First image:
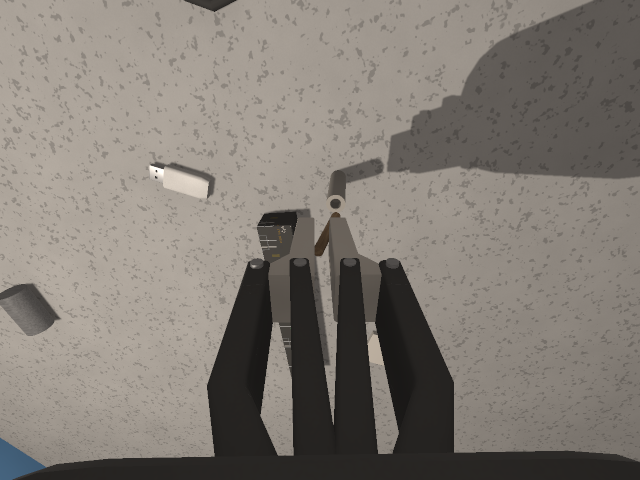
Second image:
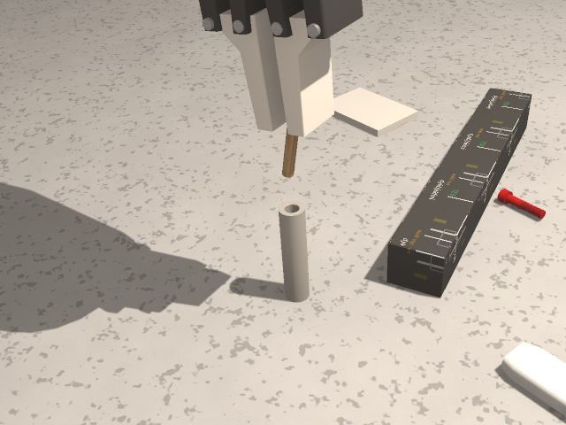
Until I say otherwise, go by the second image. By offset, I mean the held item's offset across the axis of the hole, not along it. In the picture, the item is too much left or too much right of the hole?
Too much left

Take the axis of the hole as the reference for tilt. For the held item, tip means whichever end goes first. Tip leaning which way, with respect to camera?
Away from the camera.

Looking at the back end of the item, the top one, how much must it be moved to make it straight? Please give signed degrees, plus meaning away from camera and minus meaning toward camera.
+6°

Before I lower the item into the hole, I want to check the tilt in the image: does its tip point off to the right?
No

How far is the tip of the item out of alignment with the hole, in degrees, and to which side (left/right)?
8 degrees, left

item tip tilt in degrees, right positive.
-8
